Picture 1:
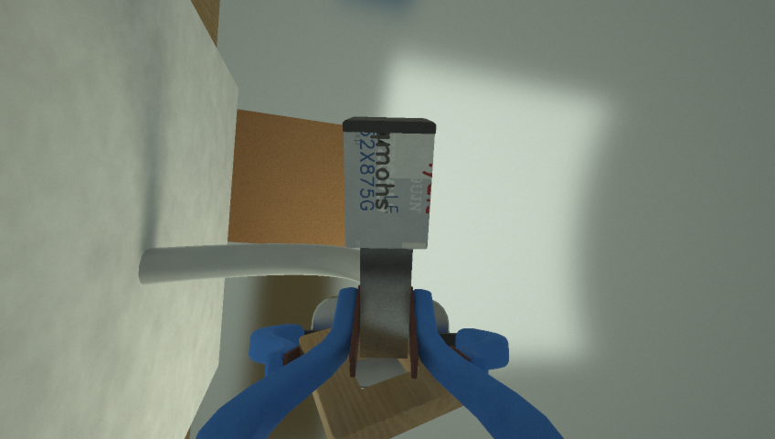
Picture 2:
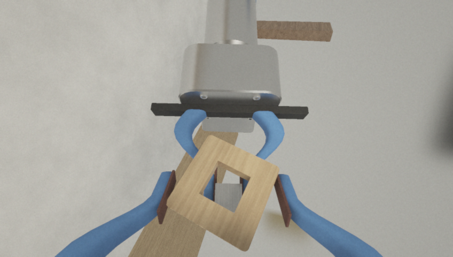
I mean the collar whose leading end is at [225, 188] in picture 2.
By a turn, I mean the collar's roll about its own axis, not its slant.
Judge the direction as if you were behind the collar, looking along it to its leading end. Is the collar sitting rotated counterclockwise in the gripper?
No
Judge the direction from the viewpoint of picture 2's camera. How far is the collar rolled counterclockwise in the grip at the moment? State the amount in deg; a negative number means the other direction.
-26.1
